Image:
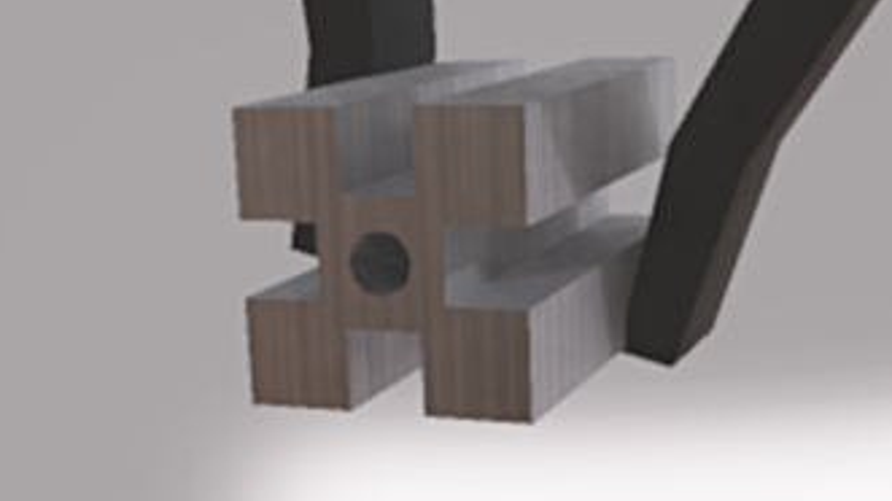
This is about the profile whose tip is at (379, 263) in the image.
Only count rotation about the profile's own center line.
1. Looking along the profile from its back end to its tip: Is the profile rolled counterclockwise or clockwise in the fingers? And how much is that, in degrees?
14.5° clockwise

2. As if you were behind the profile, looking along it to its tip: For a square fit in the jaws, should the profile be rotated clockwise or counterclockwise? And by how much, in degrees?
14.5° counterclockwise

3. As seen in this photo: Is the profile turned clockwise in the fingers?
no

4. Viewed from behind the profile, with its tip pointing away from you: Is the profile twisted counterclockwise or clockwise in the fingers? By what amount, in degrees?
14.5° clockwise
